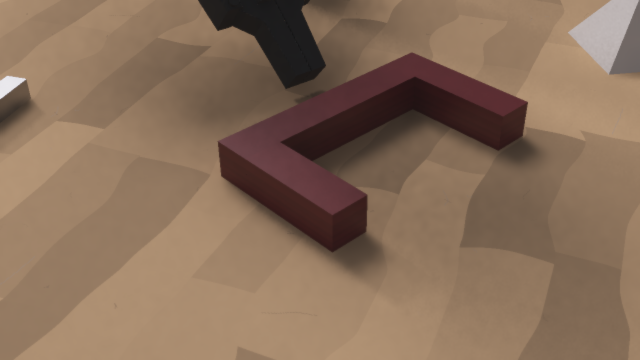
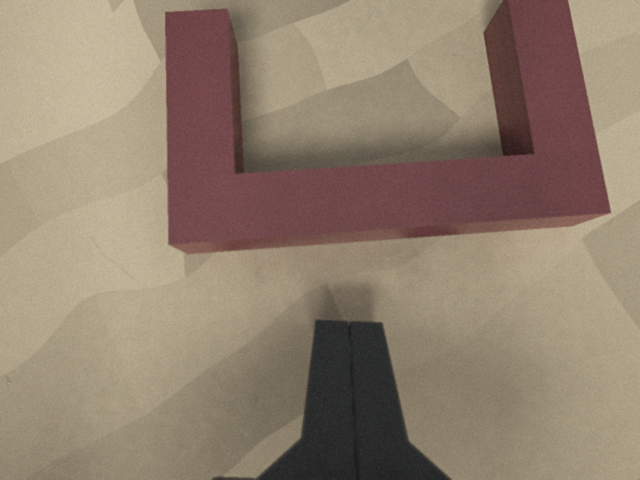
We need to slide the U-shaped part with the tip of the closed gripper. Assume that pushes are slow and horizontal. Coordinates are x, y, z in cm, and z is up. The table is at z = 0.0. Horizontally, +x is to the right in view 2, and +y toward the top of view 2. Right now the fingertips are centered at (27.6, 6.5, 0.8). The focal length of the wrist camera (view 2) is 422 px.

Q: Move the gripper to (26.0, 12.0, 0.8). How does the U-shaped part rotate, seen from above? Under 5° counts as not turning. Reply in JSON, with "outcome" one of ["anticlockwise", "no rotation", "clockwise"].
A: {"outcome": "clockwise"}

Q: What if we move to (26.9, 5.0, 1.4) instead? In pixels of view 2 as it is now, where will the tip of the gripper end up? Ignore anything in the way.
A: (318, 408)

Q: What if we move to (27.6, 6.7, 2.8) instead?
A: (354, 334)
